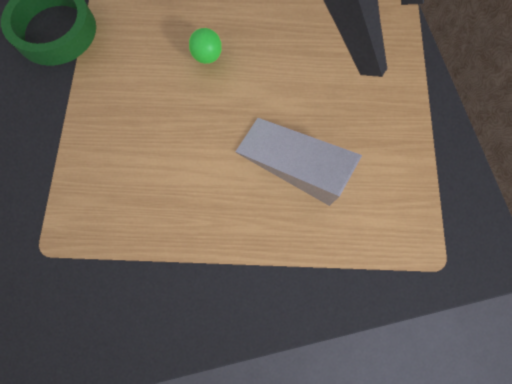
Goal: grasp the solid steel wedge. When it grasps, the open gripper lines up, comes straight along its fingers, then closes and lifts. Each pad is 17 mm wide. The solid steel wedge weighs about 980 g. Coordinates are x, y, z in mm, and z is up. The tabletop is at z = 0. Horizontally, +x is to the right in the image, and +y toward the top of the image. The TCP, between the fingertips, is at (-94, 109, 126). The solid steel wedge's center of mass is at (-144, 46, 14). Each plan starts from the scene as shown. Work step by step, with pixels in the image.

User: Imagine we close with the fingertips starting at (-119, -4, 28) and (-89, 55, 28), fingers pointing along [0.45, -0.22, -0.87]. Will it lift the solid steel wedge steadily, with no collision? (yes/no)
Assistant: Open fingertips: (339, 208) and (364, 150)
Their height above the table: 28 mm
Way in: clear.
The fingers overlap it by 17 mm from their tips.
Width at the pads: 48 mm
Once gripped, the pads press on it head-on.
Weight: about 980 g
Center of mass: (307, 164)
That's more twist than the pads can resist.
Answer: no

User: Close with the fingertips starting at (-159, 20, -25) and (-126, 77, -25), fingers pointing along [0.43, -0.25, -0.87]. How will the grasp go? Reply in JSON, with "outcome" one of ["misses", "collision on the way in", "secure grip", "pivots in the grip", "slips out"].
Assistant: Open fingertips: (290, 197) and (317, 150)
Their height above the table: -25 mm
Way in: a finger hits the table at (303, 132).
Answer: {"outcome": "collision on the way in"}

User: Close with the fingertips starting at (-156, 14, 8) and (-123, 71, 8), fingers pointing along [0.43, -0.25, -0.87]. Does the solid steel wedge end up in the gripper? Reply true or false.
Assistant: Open fingertips: (297, 194) and (325, 143)
Their height above the table: 8 mm
Way in: clear.
The fingers overlap it by 23 mm from their tips.
Width at the pads: 47 mm
Once gripped, the pads press on it head-on.
Weight: about 980 g
Center of mass: (307, 164)
The pads can hold that.
Answer: true
